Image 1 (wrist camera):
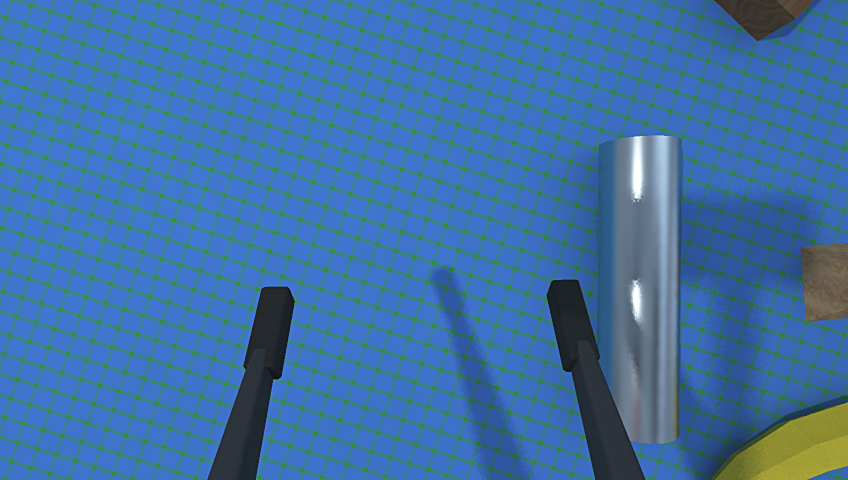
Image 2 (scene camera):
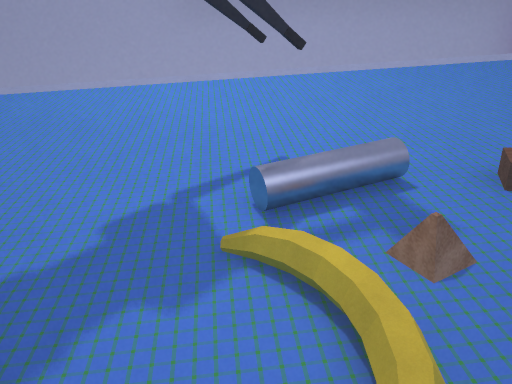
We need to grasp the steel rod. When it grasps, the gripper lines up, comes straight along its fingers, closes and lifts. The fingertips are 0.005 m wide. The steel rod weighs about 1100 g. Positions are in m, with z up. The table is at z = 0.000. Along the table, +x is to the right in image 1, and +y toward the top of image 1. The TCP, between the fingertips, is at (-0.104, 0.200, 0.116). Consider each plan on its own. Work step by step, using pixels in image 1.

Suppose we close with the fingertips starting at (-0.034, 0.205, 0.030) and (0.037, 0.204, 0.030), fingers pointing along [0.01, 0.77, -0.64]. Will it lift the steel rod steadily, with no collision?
Open fingertips: (572, 258) and (724, 261)
Their height above the table: 0.030 m
Way in: clear.
The fingers overlap it by 0.014 m from their tips.
They meet a corner or a slope.
That's too steep for friction to hold.
Answer: No.

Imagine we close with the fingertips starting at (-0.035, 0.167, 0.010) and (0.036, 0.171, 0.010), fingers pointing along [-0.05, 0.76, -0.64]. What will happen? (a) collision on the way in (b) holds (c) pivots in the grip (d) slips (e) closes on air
Open fingertips: (556, 332) and (695, 323)
Their height above the table: 0.010 m
Way in: clear.
The fingers overlap it by 0.045 m from their tips.
Width at the pads: 0.037 m
Once gripped, the pads press on it about 5° from head-on.
Weight: about 1100 g
Center of mass: (637, 285)
That's more twist than the pads can resist.
Answer: c

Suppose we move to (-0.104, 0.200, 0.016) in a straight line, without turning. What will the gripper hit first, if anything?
Path of the gripper's tip: (420, 290) to (420, 267)
Height above the table: 0.116 m to 0.016 m
Nothing is in the way.
Answer: Nothing
